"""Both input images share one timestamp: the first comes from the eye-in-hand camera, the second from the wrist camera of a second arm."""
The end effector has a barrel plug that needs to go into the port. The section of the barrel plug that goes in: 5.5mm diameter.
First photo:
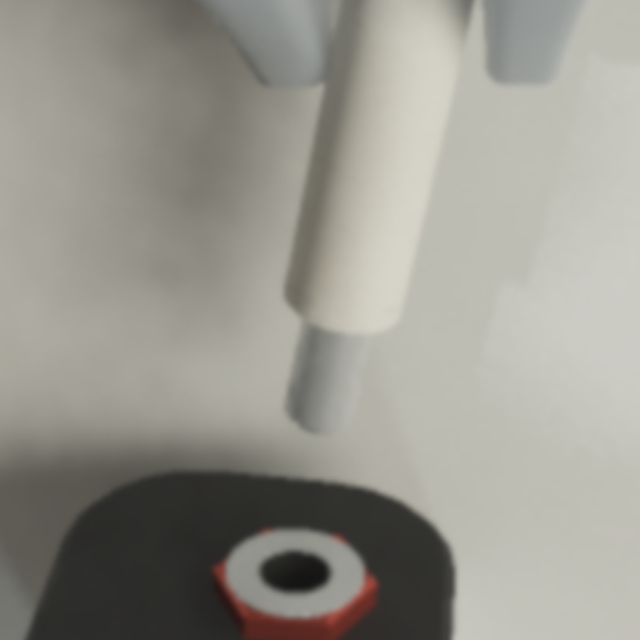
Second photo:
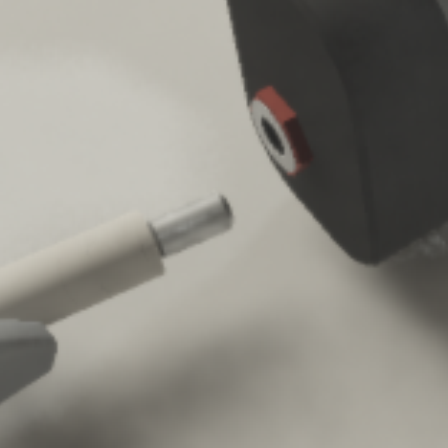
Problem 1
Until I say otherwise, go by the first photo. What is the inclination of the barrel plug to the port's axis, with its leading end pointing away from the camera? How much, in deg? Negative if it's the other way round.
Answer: 1

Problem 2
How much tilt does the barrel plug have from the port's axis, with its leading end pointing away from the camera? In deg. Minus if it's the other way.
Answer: 1

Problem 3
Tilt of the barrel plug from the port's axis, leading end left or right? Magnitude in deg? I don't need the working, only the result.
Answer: Left, 7°

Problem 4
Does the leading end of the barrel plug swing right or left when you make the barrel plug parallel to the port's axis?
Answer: Right

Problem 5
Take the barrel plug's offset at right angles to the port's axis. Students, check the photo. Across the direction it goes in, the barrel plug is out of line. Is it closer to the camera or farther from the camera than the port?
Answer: Farther
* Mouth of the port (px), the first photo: (295, 572)
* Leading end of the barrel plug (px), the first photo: (316, 420)
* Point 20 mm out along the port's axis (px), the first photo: (308, 346)
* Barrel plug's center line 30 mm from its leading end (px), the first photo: (391, 74)
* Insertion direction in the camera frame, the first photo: [-0.09, 0.88, 0.46]
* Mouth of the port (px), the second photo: (272, 136)
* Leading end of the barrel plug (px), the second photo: (228, 208)
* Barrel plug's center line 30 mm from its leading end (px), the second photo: (12, 302)
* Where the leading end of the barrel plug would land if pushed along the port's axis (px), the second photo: (280, 178)
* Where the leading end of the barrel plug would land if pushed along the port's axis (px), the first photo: (310, 504)
